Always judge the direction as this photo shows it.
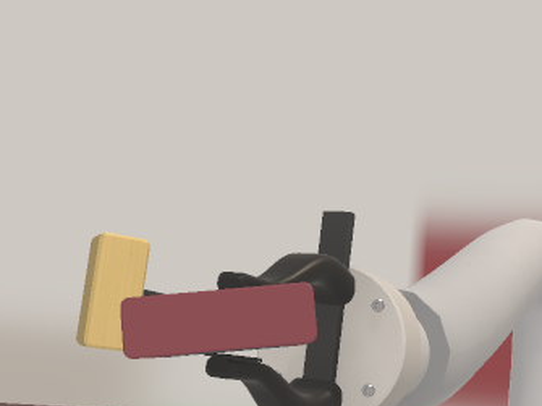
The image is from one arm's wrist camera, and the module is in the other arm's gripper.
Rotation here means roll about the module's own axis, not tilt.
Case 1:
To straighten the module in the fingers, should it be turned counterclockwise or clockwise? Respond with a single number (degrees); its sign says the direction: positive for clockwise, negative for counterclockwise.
12
